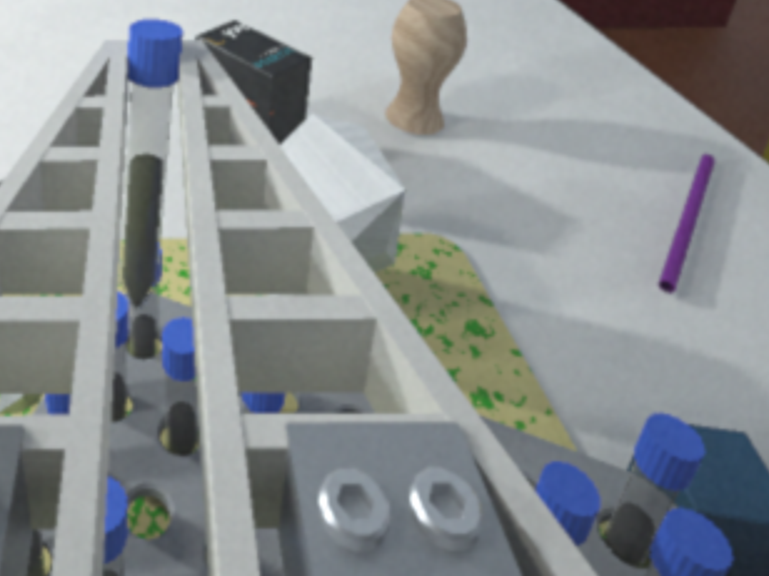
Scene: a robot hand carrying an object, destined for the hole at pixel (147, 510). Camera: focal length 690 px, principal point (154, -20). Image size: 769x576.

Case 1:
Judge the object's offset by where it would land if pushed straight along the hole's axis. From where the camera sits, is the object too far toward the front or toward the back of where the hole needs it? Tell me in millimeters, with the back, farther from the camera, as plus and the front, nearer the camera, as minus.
+8.6 mm
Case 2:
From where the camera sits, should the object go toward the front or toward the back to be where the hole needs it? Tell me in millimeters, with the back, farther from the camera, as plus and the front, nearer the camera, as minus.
-8.6 mm
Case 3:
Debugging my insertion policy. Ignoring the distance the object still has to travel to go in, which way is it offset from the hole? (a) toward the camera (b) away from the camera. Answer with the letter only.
b
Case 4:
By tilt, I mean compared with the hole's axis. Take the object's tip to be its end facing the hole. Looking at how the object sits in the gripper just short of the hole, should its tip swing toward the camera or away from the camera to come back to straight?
Its tip should swing 5° away from the camera.
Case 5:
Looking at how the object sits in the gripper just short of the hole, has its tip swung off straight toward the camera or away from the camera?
Its tip has swung 5° toward the camera.
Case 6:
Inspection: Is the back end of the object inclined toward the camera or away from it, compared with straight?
The back end is inclined 5° away from the camera.
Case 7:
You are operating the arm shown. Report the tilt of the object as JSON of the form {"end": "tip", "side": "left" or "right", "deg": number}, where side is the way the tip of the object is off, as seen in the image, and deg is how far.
{"end": "tip", "side": "left", "deg": 4}
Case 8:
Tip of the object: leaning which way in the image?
Left
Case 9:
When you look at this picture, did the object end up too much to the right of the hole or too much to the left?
left
